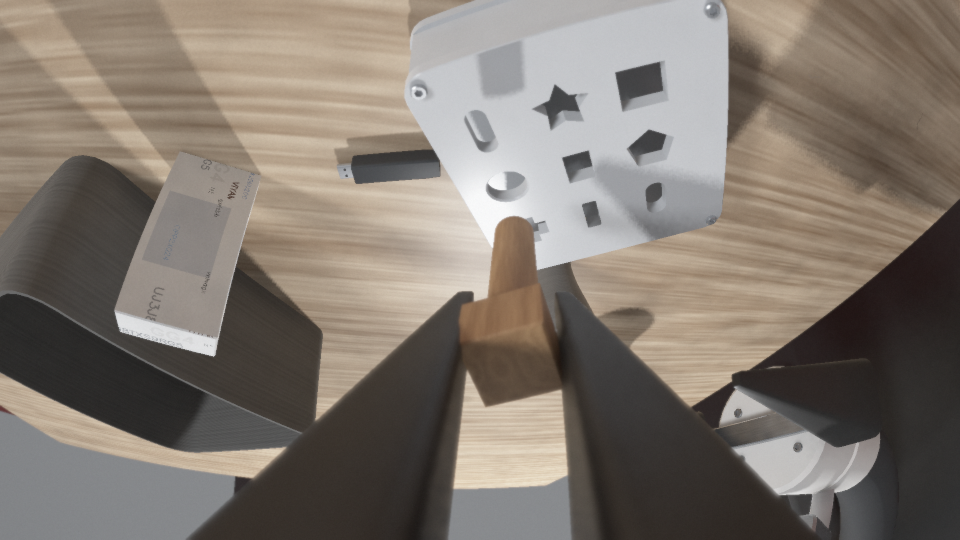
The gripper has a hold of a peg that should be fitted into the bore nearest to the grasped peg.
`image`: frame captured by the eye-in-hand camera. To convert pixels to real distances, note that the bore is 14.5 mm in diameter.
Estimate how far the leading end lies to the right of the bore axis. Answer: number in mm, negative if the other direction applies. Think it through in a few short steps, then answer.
Leading end at x=513, y=234, bore at x=507, y=187
Gap along the axis ≈ 26.4 mm
Pushed straight in, it lands at x=505, y=175
Its miss has a component of 0.1 px left
Scale that way ≈ 2.84 px/mm
Offset = 0.1 / 2.84 = 0.0 mm
=> 0.0

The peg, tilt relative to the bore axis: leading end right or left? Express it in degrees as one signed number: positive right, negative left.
3

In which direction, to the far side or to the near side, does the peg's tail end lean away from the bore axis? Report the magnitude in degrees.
29° to the near side

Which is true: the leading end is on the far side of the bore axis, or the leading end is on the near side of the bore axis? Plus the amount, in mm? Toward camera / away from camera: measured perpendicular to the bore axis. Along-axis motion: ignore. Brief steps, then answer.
Leading end at x=513, y=234, bore at x=507, y=187
Gap along the axis ≈ 26.4 mm
Pushed straight in, it lands at x=505, y=175
Its miss has a component of 12.0 px to the near side
Scale that way ≈ 1.99 px/mm
Offset = 12.0 / 1.99 = 6.0 mm
=> 6.0 mm to the near side
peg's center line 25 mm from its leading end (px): x=513, y=270
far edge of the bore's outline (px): x=509, y=200
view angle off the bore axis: 46°
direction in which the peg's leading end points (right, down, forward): [0.06, -0.46, 0.89]
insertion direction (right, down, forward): [-0.07, -0.82, 0.56]
